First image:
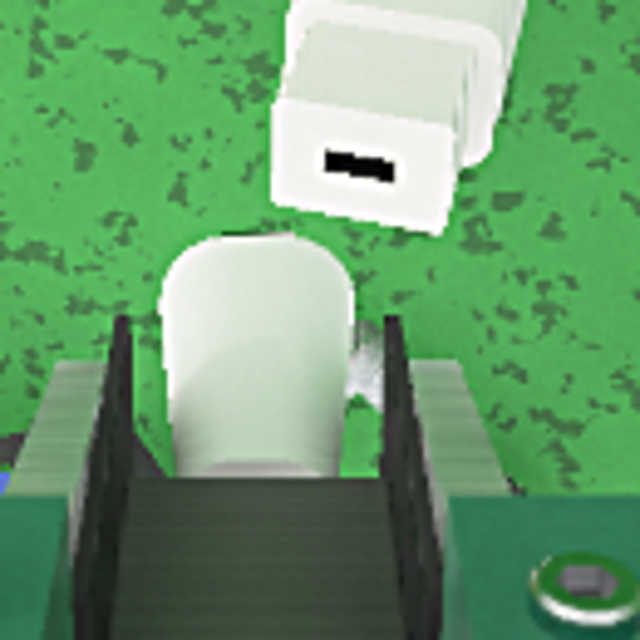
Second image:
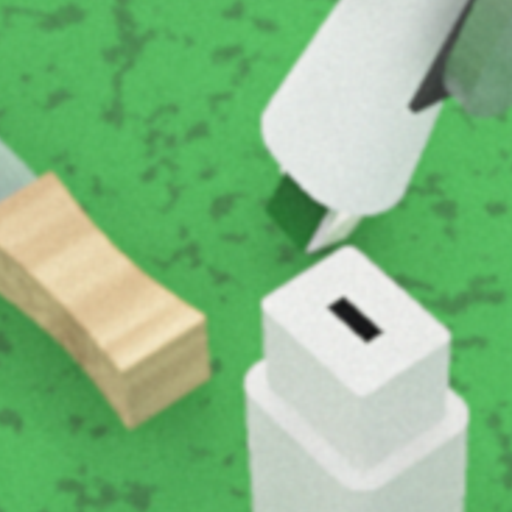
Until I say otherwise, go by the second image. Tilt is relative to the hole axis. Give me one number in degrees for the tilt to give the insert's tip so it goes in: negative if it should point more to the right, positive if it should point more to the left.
-21°
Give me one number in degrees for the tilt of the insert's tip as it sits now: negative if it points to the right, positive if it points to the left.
+21°
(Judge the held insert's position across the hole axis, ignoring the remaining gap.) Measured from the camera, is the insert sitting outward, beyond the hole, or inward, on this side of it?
Outward
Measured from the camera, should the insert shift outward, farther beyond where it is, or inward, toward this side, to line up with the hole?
Inward
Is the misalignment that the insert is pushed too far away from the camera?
Yes
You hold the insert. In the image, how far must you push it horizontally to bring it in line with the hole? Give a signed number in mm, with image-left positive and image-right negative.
-5.5 mm
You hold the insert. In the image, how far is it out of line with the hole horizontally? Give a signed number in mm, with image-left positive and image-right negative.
+5.5 mm
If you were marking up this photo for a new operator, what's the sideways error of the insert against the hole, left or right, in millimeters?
Left, 5.5 mm
